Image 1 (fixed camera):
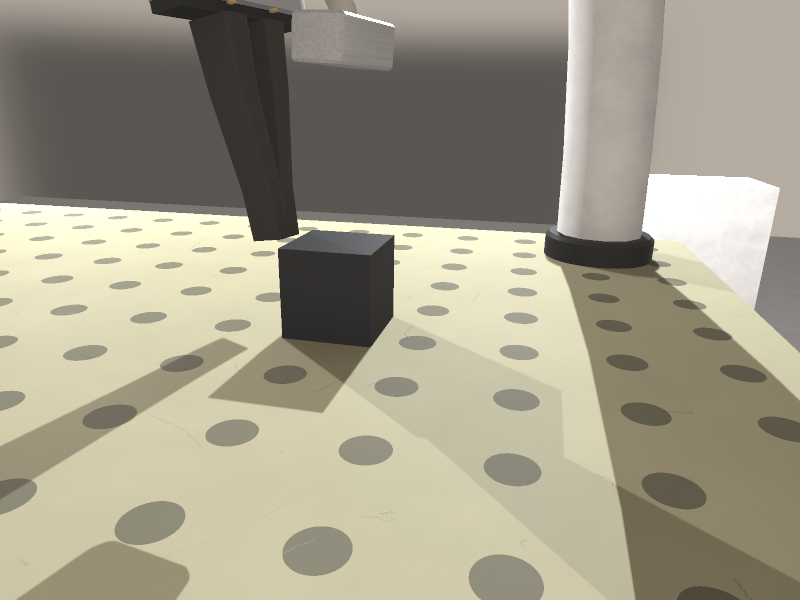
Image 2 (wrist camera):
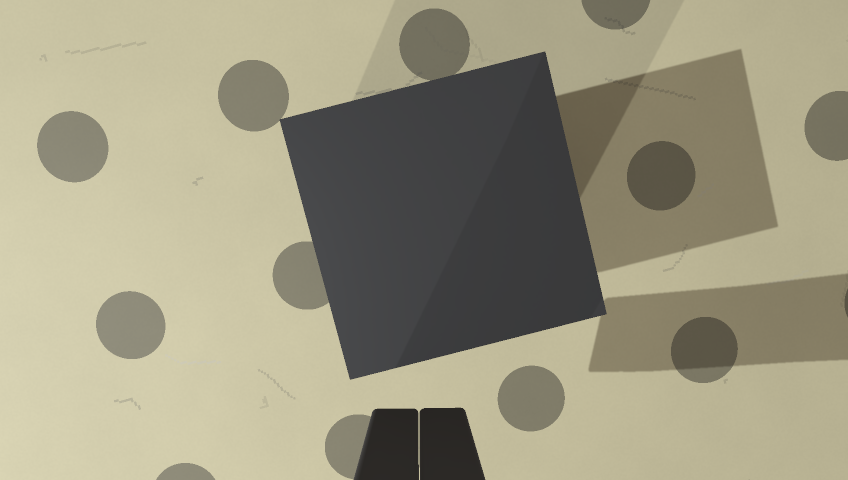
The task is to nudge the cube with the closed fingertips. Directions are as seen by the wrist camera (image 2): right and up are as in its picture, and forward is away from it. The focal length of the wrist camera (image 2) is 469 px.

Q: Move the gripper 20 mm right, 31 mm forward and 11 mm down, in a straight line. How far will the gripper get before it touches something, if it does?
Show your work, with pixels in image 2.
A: Path of the gripper's tip: (419, 454) to (493, 444)
Height above the table: 46 mm to 17 mm
Nothing is in the way.
Answer: All the way
